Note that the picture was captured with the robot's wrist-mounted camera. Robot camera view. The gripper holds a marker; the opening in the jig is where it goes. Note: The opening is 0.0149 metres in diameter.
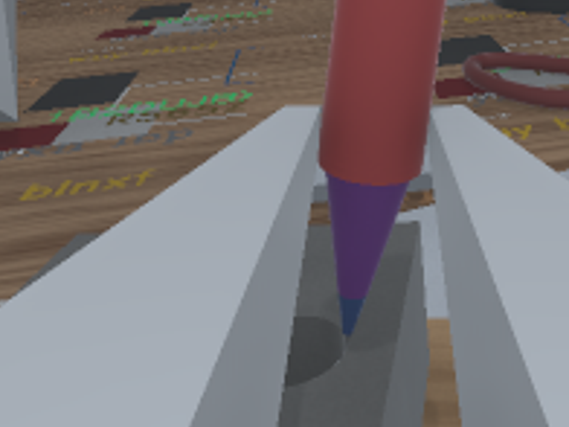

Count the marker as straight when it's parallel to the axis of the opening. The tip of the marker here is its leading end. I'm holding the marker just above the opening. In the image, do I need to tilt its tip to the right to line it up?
Yes
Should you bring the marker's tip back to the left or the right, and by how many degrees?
The right, 11°
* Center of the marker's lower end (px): (347, 332)
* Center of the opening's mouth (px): (287, 345)
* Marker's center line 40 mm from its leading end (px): (385, 41)
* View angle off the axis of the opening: 57°
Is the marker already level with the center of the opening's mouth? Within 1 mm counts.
Yes
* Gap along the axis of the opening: 0 mm
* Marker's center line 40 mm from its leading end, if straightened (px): (322, 39)
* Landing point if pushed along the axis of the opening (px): (347, 333)
